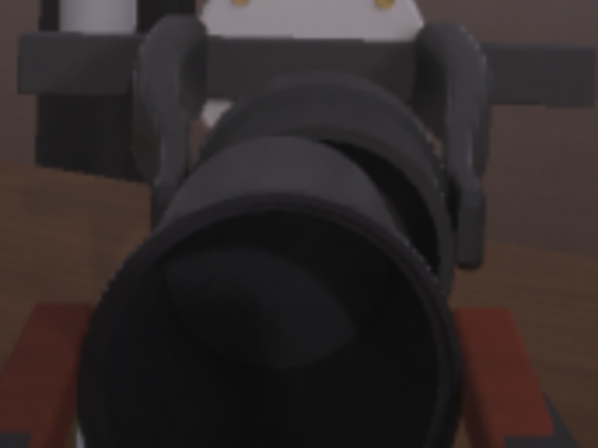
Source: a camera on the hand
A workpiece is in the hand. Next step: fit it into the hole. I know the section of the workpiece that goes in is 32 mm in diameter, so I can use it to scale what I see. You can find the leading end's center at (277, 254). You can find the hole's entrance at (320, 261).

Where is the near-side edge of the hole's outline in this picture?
(319, 140)
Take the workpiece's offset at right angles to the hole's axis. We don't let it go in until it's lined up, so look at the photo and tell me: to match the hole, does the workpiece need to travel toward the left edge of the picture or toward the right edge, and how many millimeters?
Toward the right edge, 6.0 mm
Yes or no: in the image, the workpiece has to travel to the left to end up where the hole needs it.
No
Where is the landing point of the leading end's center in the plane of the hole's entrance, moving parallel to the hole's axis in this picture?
(278, 226)
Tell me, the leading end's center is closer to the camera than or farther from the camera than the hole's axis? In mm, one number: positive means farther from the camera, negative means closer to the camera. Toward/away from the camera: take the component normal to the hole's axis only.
-5.2
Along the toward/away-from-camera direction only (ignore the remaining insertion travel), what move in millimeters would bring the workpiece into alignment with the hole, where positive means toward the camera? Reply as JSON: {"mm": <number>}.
{"mm": -5.2}
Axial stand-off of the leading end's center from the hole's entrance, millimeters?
11.4 mm
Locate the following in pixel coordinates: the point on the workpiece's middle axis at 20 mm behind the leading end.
(274, 314)
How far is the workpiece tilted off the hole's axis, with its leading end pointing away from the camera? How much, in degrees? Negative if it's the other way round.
0
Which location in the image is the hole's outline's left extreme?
(199, 264)
